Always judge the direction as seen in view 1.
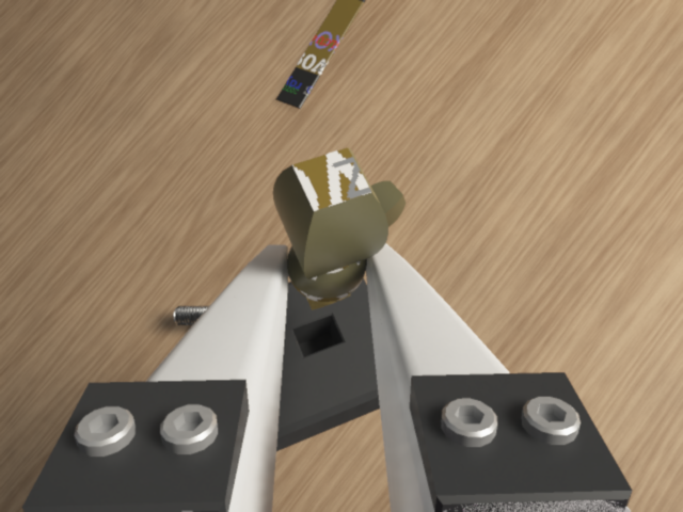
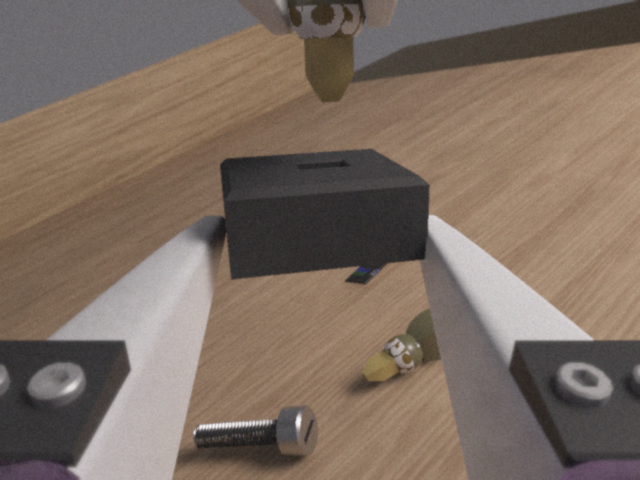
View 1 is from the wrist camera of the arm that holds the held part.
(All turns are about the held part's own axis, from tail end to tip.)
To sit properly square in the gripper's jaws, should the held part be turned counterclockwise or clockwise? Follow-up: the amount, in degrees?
clockwise, 21°
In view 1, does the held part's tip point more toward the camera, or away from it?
away
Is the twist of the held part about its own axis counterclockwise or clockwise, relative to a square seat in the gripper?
counterclockwise
